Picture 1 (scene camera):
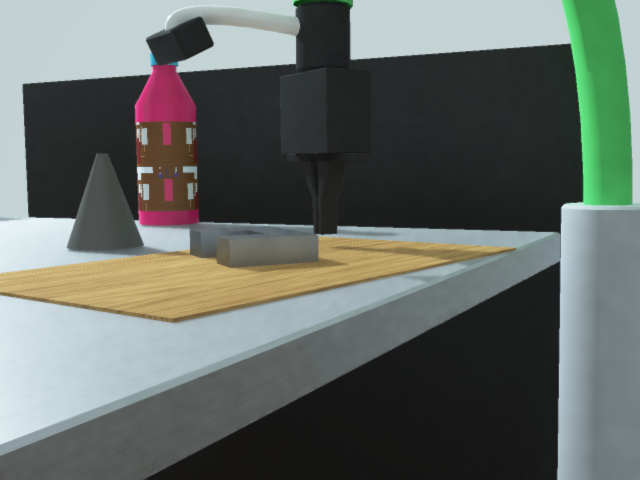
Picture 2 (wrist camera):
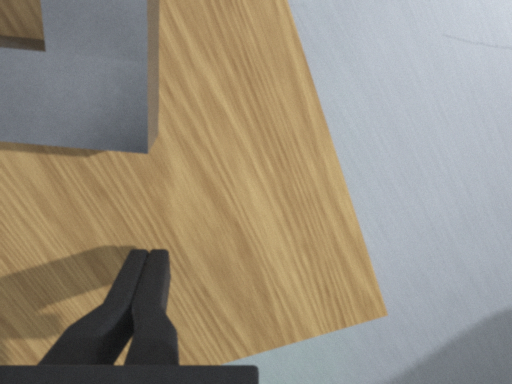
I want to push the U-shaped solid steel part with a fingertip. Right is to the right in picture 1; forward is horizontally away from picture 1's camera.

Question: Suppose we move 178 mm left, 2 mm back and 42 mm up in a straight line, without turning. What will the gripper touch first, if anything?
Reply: Nothing
